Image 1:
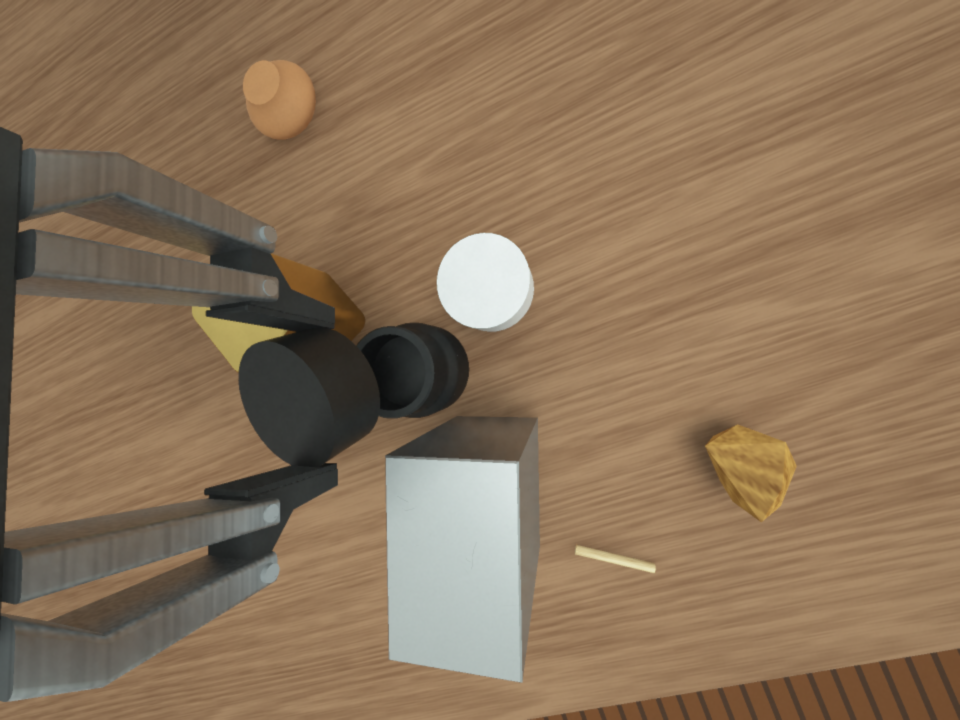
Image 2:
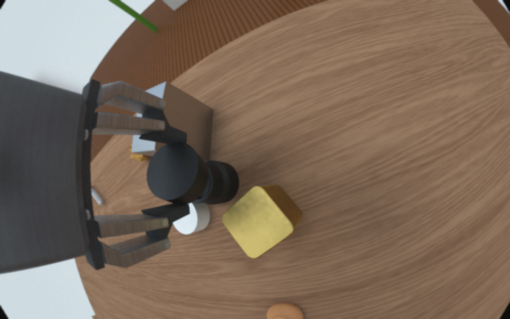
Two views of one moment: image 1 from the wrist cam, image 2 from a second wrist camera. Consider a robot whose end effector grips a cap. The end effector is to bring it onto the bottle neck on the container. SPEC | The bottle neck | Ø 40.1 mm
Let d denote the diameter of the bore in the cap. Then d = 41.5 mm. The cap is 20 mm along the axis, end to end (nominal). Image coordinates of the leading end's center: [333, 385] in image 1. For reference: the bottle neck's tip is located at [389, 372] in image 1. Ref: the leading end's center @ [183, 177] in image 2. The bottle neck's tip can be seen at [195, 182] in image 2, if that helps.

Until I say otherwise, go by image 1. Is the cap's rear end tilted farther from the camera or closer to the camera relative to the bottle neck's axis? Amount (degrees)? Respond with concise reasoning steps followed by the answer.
Leading end at [333, 385]
20 mm back along its center line: [284, 407]
If it were straight, that would be at [294, 390]
The difference has a component of 14.8 px farther from the camera
At about 2.72 px/mm, that's 14.8 / 2.72 = 5.4 mm
Its rear end leans asin(5.4 / 20) = 16° that way, so its leading end points closer to the camera
Answer: farther, 16 degrees
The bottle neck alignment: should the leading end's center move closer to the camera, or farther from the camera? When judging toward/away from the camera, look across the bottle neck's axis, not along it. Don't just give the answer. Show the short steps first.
Image 1: leading end at [333, 385], bottle neck at [389, 372]
Image 2: leading end at [183, 177], bottle neck at [195, 182]
Let g be the gap along the axis, d the offset away from image 1's camera, and s the offset downward in image 1
s ≈ 2.8 mm
In image 1 it looks 20.4 mm out along the axis: 0.44 g + 0.9 d - 0.02 s = 20.4
In image 2 it looks 9.8 mm out along the axis: 0.65 g - 0.76 d + 0.04 s = 9.8
Solving: g = 26.4 mm, d = 9.8 mm
Answer: closer
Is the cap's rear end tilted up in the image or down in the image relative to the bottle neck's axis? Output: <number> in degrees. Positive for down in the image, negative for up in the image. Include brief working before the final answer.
Leading end at [333, 385]
20 mm back along its center line: [284, 407]
If it were straight, that would be at [294, 390]
The difference has a component of 16.0 px down in the image
At about 3.15 px/mm, that's 16.0 / 3.15 = 5.1 mm
Its rear end leans asin(5.1 / 20) = 15° that way, so its leading end points up in the image
Answer: 15
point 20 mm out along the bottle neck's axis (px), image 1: [365, 374]
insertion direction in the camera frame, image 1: [0.22, -0.01, 0.98]
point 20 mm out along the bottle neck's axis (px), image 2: [180, 182]
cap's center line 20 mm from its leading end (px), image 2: [170, 169]
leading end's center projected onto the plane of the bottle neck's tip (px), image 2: [203, 178]
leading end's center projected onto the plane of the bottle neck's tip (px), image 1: [369, 381]
